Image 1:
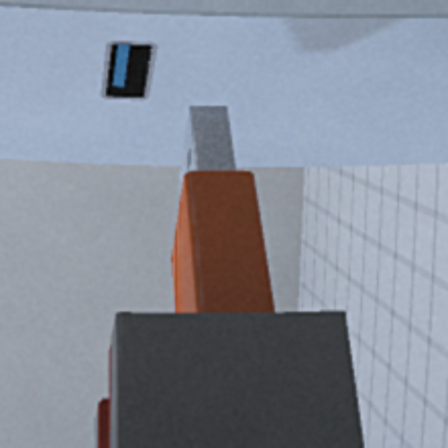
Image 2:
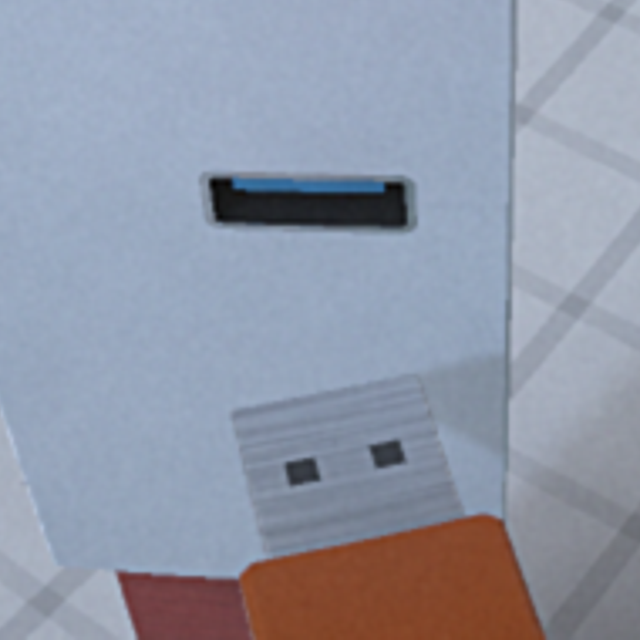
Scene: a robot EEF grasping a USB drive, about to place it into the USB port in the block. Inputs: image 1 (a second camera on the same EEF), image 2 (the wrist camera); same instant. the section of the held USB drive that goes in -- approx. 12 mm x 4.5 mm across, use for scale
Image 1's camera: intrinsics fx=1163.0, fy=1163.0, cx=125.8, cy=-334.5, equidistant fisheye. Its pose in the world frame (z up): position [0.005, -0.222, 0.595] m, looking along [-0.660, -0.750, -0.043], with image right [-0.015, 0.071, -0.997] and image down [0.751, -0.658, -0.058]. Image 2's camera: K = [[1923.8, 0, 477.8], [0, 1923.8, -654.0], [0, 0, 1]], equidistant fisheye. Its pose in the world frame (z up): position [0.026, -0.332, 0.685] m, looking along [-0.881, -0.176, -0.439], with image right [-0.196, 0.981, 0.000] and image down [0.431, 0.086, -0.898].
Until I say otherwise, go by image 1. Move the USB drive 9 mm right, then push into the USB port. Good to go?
Not yet. That move goes the wrong way. Swing the USB drive's tail end 2° left and 16° away from the camera, pivoting on its tip. Move the USB drive 9 mm left. Then slide it straight in.
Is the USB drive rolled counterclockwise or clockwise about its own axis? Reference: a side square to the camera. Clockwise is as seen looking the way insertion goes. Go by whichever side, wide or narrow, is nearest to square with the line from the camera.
Clockwise
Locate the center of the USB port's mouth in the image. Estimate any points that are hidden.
(128,71)
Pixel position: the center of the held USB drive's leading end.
(202,140)
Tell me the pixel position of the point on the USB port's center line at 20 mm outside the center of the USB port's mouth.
(128,215)
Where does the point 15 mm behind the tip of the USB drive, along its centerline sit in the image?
(213,235)
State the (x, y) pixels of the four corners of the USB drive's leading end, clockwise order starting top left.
(188,103), (227,104), (215,175), (178,174)
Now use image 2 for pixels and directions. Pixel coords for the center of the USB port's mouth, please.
(308,203)
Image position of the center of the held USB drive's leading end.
(325,408)
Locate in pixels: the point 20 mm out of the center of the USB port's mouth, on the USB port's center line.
(287,466)
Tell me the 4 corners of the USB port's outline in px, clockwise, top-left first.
(207,175), (405,180), (407,227), (214,223)
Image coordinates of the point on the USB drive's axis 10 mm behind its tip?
(363,537)
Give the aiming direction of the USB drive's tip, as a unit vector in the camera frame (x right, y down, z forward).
[-0.28, -0.43, 0.86]
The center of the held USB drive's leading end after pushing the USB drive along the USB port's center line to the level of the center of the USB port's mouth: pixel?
(334,281)
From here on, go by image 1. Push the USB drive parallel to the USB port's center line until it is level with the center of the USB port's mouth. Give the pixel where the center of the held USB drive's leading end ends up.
(199,68)
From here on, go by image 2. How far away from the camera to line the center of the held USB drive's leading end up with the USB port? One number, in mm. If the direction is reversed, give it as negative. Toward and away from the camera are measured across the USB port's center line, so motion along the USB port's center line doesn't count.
-9
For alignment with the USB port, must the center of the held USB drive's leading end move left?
Yes
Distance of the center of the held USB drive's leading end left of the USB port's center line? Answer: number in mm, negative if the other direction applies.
-2
